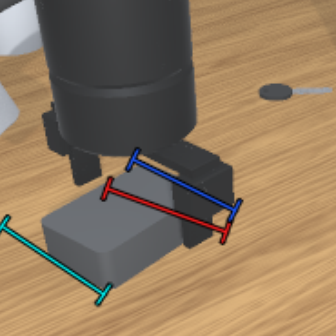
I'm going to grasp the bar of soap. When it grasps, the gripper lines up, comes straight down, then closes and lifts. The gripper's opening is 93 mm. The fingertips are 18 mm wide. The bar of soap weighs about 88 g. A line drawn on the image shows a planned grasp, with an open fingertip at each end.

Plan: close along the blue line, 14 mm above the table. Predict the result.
A finger catches its edge, and pushes it aside.
